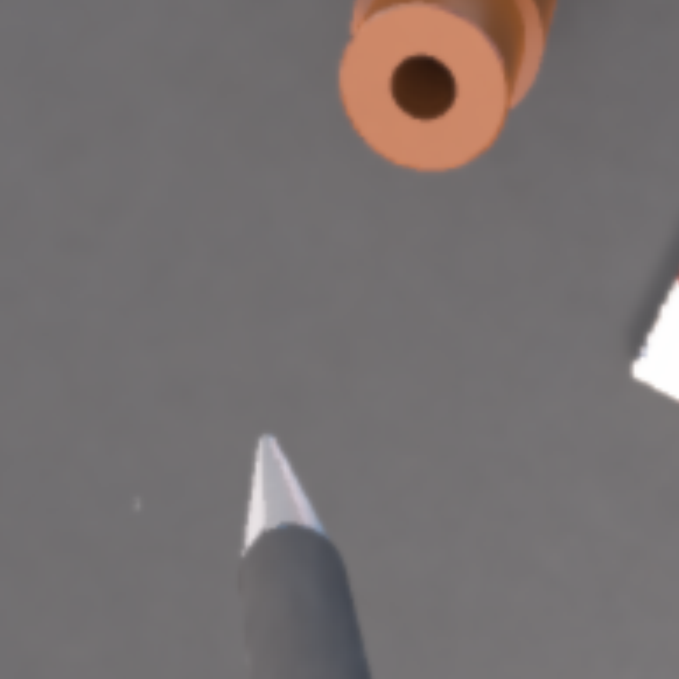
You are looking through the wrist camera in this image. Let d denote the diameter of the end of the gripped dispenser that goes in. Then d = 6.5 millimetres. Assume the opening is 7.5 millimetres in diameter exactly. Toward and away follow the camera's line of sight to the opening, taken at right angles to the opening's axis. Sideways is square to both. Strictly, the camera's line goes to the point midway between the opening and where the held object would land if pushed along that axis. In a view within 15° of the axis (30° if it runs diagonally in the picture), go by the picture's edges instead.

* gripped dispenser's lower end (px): (267, 444)
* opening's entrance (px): (423, 87)
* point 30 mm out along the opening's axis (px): (382, 182)
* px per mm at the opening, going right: 9.2
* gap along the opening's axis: 77.4 mm
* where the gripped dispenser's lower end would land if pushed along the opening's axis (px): (410, 114)

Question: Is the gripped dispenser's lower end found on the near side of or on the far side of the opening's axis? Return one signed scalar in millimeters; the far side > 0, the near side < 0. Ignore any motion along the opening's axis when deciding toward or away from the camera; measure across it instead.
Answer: 3.5

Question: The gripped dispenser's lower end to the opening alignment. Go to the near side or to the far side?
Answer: near side

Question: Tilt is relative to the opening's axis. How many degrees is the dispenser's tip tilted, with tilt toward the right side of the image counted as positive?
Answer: -14°

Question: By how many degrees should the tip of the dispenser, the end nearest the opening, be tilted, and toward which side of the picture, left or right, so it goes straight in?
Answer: 14° to the right

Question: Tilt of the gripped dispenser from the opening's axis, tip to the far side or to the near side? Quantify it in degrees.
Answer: far side, 10°

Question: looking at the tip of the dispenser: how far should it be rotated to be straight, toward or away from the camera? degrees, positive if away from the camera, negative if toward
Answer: -10°
